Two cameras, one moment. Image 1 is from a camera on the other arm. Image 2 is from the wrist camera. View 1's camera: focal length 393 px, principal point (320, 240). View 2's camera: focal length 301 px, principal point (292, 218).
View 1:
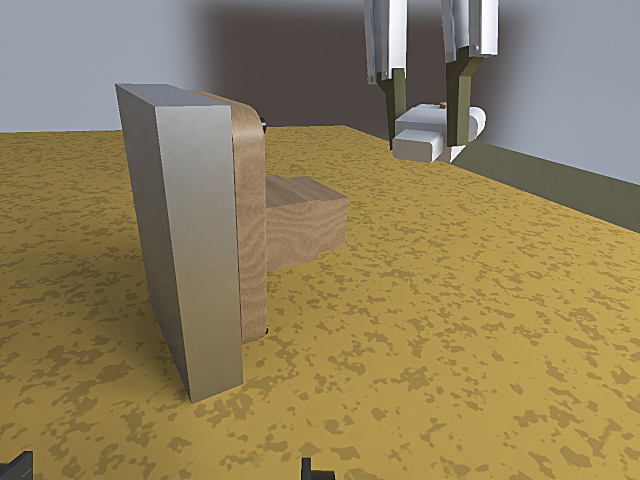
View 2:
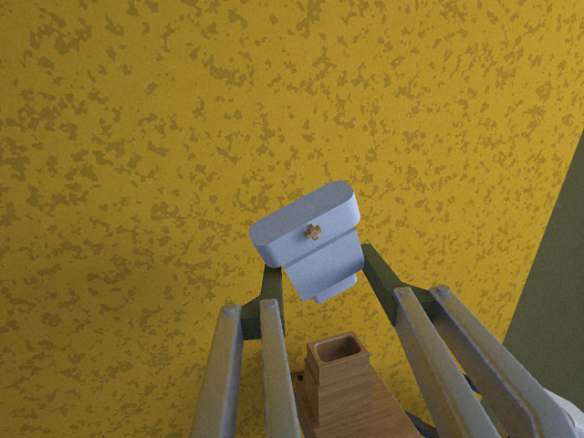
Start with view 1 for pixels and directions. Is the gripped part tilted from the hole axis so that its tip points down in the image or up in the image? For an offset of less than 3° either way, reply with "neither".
Down

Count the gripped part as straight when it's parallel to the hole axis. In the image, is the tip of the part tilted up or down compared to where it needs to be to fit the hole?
down

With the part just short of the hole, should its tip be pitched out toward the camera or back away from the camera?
Back away from the camera

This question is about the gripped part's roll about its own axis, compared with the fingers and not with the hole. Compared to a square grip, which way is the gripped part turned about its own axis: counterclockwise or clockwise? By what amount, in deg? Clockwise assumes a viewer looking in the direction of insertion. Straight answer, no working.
16.4° counterclockwise

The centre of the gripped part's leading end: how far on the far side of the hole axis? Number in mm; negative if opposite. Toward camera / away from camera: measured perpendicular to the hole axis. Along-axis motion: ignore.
4.9

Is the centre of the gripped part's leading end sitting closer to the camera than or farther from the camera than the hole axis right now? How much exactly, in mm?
4.9 mm farther
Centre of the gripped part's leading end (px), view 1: (411, 150)
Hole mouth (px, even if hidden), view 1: (325, 209)
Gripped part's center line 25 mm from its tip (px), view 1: (428, 135)
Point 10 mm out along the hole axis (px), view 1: (341, 206)
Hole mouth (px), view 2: (337, 347)
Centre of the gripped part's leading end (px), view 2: (332, 285)
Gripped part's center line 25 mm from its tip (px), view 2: (320, 257)
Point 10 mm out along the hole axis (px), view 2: (337, 336)
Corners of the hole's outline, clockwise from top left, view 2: (313, 344), (350, 334), (362, 350), (322, 362)
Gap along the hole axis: 68.0 mm
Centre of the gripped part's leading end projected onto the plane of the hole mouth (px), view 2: (333, 377)
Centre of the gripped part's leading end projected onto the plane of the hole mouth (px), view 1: (313, 160)

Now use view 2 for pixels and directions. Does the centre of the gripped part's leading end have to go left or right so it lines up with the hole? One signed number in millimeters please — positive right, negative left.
2.8
